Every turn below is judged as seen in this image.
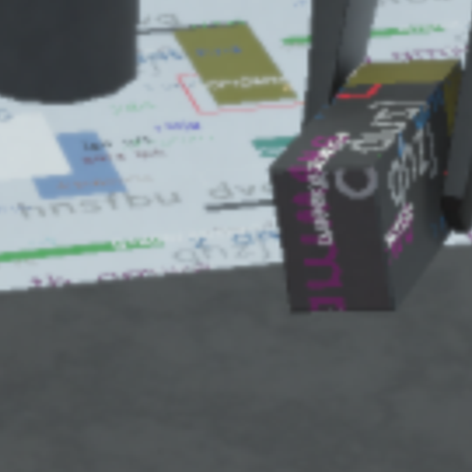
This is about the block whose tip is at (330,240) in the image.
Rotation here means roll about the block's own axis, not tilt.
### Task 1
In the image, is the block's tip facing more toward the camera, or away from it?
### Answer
Toward

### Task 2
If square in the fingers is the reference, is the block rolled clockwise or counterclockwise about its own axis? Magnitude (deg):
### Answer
Counterclockwise, 12°

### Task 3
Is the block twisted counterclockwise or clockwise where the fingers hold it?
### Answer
Counterclockwise
